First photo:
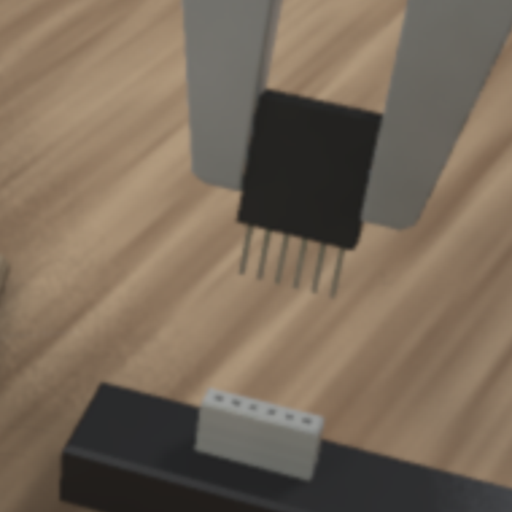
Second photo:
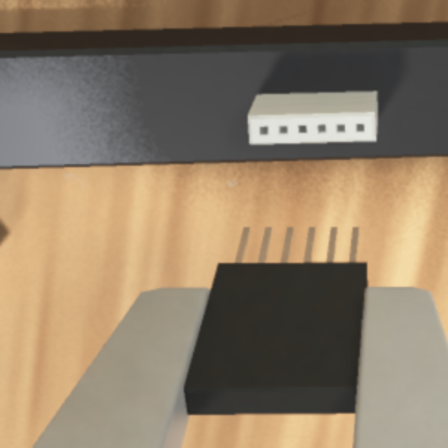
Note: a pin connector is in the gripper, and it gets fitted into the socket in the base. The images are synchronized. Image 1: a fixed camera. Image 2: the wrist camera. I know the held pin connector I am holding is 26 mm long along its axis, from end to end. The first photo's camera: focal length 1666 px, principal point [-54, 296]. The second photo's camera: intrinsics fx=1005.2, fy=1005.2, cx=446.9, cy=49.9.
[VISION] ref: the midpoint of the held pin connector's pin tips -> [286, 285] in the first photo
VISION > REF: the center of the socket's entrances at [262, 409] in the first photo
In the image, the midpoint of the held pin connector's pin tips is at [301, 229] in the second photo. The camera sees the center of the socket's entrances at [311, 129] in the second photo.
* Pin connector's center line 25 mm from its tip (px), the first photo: [320, 113]
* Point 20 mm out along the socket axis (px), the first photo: [279, 293]
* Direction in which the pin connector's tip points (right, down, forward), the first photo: [-0.09, 0.90, 0.44]
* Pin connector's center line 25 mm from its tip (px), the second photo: [273, 392]
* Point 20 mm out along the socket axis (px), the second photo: [295, 193]
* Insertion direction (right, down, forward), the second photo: [-0.03, -0.29, 0.96]
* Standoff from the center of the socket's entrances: 17.6 mm
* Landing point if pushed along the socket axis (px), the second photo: [315, 169]
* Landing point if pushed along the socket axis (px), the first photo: [271, 385]
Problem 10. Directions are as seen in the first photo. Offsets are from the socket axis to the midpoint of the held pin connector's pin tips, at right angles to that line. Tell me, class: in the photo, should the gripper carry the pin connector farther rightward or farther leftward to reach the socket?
It should carry it farther leftward.
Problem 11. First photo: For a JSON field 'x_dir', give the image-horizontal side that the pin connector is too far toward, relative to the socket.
right
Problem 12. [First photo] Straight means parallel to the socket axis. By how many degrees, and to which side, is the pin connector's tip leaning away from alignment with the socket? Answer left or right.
3 degrees, left
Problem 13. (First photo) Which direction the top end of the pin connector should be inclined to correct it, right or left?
It should be inclined to the left.
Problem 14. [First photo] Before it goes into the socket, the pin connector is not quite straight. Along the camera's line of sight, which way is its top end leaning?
Away from the camera
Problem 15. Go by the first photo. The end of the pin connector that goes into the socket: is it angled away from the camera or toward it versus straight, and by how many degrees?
Toward the camera, 11°
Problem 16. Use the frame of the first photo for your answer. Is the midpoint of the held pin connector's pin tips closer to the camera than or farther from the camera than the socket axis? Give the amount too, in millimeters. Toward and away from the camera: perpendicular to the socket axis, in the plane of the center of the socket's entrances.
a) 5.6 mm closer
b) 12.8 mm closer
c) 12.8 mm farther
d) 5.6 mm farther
d
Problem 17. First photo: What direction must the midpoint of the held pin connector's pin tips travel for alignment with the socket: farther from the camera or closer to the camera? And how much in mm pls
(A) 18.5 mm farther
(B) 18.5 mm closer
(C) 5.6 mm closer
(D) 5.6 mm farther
C
